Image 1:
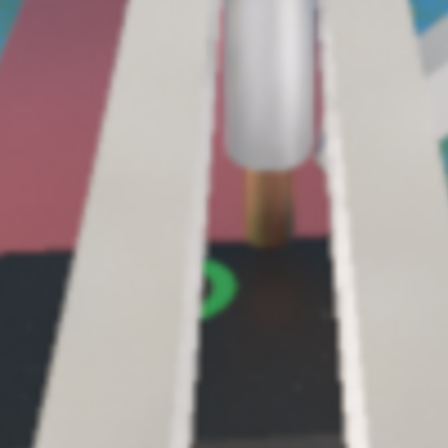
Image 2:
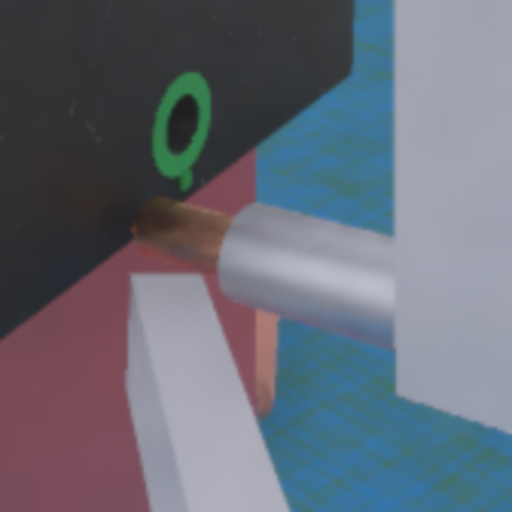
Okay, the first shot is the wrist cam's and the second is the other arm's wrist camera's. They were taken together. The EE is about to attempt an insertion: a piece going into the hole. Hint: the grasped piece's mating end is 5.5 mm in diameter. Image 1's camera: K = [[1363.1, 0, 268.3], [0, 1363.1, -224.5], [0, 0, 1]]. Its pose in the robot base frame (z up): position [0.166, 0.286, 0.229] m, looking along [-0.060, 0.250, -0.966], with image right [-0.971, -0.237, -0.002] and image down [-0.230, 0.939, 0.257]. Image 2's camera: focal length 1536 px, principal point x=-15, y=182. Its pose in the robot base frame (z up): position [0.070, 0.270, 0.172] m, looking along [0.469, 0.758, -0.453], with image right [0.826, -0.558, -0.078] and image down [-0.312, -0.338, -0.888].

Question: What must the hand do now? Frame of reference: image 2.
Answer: Swing the piece's back end 5° away from the viewer, pivoting on its tip. Move the piece 9.8 mm toward the top of the picture and 4.1 mm away from the viewer. Then guide it straight in.
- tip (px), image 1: x=268, y=237
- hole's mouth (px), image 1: x=184, y=290
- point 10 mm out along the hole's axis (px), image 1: x=176, y=202
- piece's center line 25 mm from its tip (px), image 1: x=268, y=22
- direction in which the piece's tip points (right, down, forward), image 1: [0.00, 0.95, 0.30]
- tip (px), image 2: x=146, y=223
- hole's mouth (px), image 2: x=182, y=124
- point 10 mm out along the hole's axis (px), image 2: x=277, y=147
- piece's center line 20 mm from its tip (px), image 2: x=339, y=278
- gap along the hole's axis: 1.4 mm
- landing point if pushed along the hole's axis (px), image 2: x=133, y=220
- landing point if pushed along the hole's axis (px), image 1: x=269, y=248
